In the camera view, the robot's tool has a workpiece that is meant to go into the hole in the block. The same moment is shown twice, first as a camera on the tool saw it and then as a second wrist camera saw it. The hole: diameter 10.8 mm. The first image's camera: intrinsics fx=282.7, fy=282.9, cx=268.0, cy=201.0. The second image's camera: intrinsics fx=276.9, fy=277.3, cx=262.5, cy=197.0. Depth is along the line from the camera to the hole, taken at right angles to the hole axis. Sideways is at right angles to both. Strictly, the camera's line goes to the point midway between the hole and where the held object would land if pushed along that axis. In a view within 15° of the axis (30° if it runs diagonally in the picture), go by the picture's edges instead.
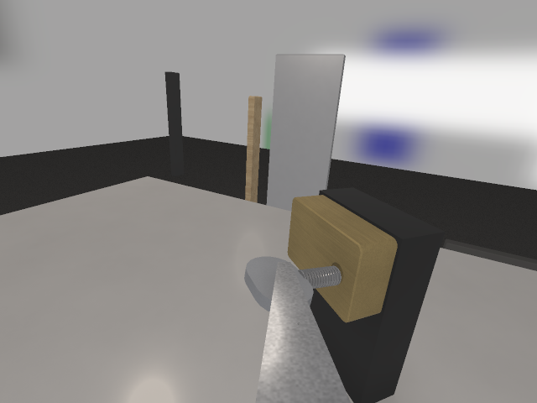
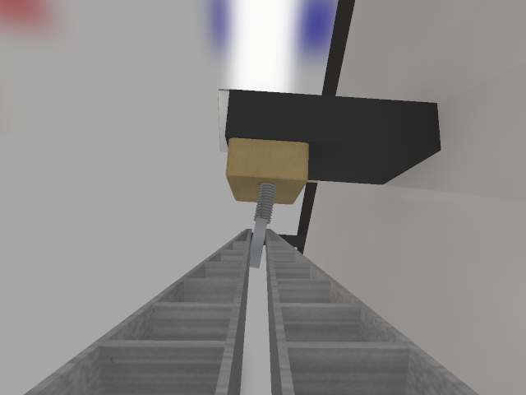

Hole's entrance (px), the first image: (337, 272)
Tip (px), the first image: (335, 275)
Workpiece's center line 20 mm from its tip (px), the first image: (302, 279)
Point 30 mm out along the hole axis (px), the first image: (284, 283)
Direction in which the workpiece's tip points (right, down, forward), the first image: [0.90, 0.01, 0.44]
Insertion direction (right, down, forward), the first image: [0.92, -0.08, 0.37]
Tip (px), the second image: (268, 185)
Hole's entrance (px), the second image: (266, 184)
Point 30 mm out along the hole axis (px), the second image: (263, 235)
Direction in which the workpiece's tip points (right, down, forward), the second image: [0.18, -0.95, 0.25]
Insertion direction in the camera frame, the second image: [0.06, -0.97, 0.22]
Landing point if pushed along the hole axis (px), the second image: (268, 184)
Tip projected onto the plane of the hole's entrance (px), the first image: (336, 275)

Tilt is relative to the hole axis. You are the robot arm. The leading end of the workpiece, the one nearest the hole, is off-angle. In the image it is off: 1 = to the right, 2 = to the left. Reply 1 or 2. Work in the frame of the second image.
1

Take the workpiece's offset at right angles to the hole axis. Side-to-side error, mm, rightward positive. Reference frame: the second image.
1.4 mm

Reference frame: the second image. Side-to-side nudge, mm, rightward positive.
-1.4 mm

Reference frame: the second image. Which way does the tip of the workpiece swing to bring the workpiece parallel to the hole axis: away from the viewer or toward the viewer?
Toward

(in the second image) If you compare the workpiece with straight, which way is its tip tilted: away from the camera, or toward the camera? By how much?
Away from the camera, 2 degrees
